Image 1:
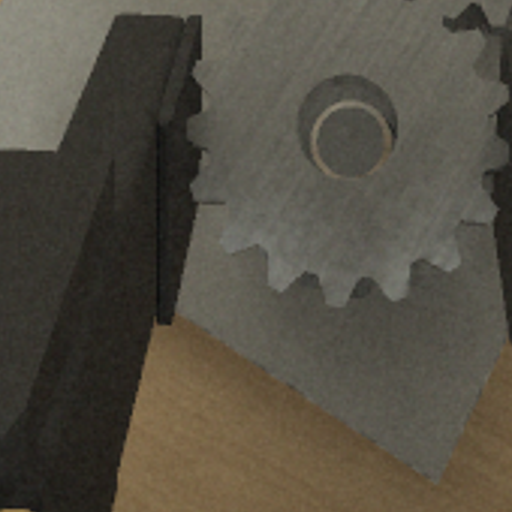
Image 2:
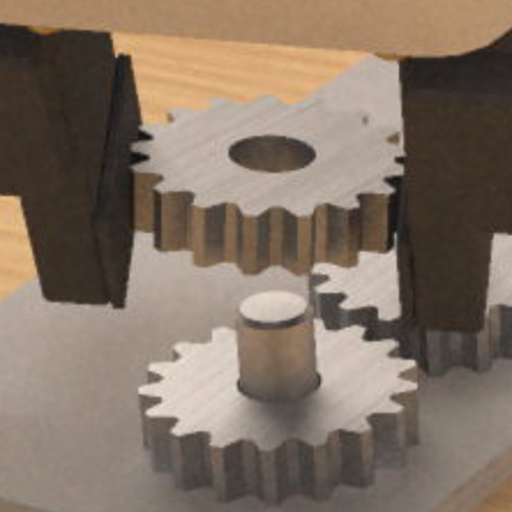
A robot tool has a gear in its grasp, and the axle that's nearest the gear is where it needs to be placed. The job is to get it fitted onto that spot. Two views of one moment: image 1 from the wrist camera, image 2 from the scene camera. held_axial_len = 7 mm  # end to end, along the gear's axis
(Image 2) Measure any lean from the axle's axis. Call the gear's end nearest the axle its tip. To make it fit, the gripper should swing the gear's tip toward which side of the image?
Right
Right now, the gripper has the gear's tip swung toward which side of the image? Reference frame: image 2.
Left
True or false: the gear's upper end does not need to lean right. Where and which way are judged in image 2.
true
